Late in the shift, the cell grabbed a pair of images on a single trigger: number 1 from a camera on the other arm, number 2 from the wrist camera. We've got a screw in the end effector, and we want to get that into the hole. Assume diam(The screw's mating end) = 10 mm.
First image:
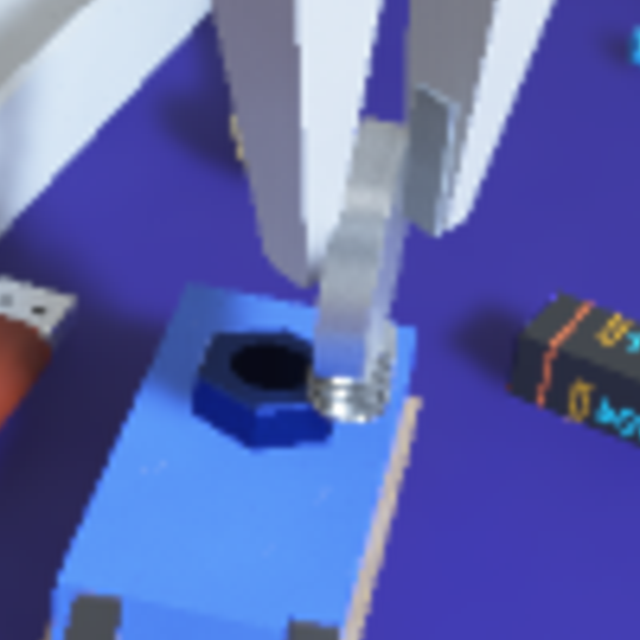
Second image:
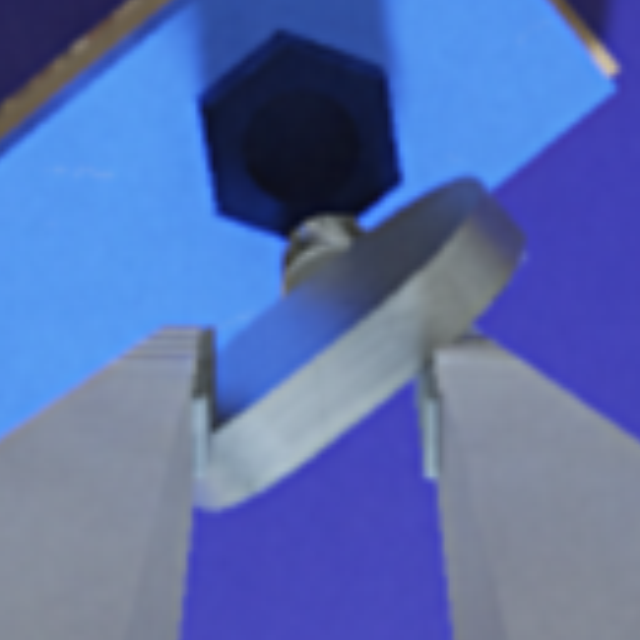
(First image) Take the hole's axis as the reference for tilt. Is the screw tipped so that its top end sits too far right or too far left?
left

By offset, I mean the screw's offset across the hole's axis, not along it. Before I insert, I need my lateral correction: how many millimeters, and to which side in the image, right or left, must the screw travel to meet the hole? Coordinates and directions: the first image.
10 mm, left

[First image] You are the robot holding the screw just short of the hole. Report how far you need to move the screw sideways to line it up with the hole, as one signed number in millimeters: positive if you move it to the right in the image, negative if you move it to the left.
-10 mm

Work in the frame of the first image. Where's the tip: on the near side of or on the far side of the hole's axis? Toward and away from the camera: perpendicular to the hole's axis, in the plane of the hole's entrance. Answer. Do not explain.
near side

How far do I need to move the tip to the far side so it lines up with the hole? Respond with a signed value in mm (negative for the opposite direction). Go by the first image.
6

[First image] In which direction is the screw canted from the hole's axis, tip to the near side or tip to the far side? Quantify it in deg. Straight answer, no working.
far side, 3.3°
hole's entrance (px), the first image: (272, 366)
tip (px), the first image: (349, 400)
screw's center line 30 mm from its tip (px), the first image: (373, 190)
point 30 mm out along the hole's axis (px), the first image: (301, 152)
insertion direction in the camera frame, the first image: [-0.05, 0.77, 0.64]
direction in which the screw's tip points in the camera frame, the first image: [0.00, 0.74, 0.68]
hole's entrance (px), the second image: (301, 147)
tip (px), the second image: (334, 266)
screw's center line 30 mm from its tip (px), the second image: (337, 371)
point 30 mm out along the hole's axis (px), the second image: (325, 228)
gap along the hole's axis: 0 mm
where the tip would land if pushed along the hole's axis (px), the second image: (334, 265)
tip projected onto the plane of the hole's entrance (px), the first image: (348, 404)

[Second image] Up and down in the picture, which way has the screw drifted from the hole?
Down

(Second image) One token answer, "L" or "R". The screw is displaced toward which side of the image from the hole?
R

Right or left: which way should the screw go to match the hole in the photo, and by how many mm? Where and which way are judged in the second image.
Left, 3 mm
